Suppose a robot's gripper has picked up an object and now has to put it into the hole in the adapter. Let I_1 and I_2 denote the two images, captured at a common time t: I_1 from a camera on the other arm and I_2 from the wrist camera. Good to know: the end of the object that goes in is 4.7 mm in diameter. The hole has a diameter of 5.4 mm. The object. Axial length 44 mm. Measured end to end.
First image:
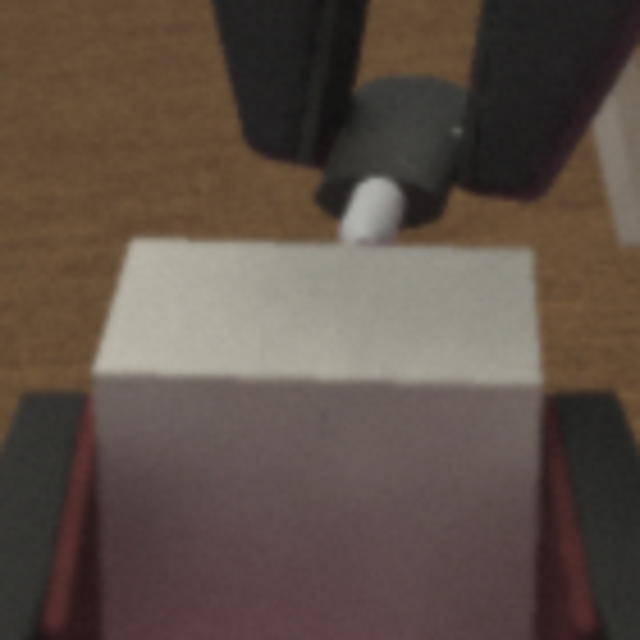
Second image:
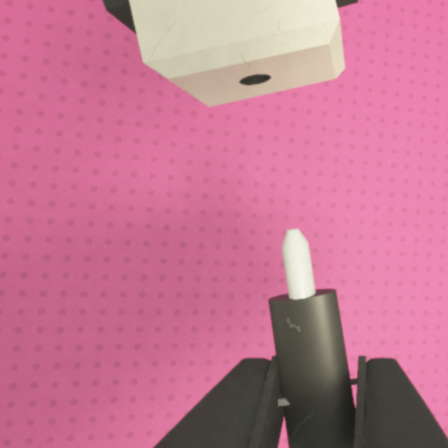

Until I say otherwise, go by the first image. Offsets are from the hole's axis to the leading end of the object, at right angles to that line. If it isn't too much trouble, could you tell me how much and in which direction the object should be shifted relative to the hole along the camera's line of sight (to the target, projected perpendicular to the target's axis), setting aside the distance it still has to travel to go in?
4 mm toward the camera

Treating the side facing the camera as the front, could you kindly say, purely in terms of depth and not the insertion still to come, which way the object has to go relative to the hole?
Toward the front

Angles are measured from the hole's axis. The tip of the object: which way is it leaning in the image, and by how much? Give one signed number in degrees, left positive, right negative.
6°

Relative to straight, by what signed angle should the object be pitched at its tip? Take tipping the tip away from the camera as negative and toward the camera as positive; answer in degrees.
-6°

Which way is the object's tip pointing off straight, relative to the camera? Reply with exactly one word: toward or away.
toward
